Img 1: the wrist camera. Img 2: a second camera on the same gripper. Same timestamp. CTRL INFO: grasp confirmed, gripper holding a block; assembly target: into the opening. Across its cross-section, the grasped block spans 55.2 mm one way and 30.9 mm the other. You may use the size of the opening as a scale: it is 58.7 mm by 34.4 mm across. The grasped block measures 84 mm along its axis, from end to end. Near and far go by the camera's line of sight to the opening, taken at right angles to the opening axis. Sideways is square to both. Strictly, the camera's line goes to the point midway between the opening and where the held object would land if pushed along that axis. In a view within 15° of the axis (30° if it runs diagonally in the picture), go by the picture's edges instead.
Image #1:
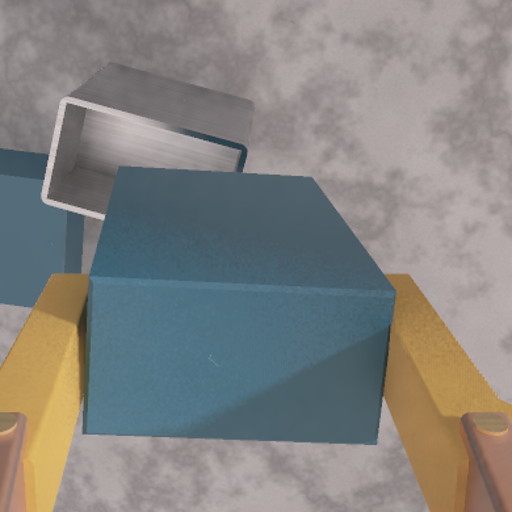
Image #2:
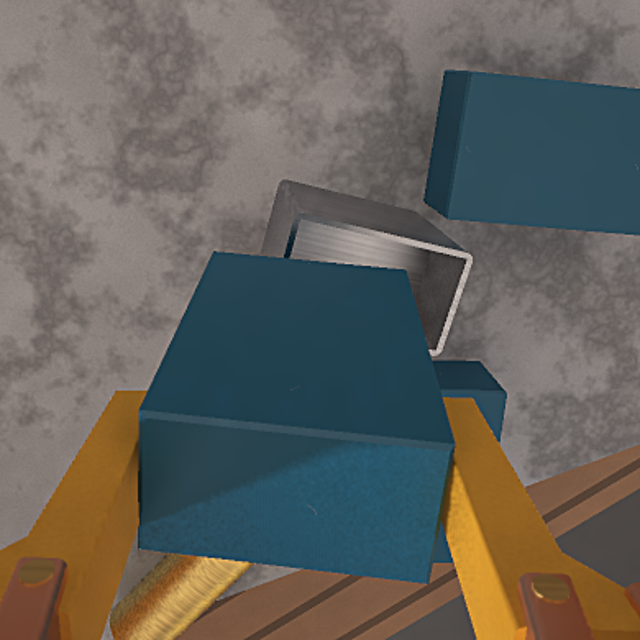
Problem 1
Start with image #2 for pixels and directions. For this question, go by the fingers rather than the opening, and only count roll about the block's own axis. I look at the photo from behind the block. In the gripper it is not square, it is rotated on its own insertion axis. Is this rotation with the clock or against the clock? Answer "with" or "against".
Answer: with
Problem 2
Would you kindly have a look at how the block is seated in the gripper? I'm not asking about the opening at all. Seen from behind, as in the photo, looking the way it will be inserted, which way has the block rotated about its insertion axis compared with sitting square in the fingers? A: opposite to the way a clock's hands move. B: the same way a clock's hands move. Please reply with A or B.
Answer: B
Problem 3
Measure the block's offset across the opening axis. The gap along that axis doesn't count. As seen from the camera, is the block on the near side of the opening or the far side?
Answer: near
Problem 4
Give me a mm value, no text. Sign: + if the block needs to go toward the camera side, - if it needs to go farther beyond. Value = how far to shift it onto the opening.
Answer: -14.8
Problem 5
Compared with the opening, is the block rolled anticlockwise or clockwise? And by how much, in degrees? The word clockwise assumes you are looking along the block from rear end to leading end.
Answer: 10 degrees anticlockwise
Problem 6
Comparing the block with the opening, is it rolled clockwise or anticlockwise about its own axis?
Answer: Anticlockwise
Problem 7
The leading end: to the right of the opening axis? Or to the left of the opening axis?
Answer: Left
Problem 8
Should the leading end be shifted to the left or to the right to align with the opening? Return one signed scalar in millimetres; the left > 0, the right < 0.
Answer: -21.5
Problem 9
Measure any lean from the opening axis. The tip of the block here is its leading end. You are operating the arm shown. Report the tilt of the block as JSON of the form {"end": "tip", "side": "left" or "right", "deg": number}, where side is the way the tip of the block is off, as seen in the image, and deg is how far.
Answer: {"end": "tip", "side": "right", "deg": 9}
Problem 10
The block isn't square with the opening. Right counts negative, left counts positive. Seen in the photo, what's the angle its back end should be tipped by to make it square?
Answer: -9°
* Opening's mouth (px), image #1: (141, 175)
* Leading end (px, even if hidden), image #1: (212, 222)
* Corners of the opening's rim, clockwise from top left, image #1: (66, 102), (241, 150), (214, 245), (46, 198)
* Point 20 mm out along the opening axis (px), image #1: (130, 195)
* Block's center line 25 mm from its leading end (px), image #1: (217, 252)
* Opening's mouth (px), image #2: (370, 287)
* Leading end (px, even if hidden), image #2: (304, 308)
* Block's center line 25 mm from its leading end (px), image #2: (301, 348)
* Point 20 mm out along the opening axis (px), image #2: (383, 307)
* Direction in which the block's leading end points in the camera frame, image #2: [0.08, -0.33, 0.94]
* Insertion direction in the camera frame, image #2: [-0.06, -0.26, 0.96]
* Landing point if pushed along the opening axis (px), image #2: (294, 277)
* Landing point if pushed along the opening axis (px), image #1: (220, 188)
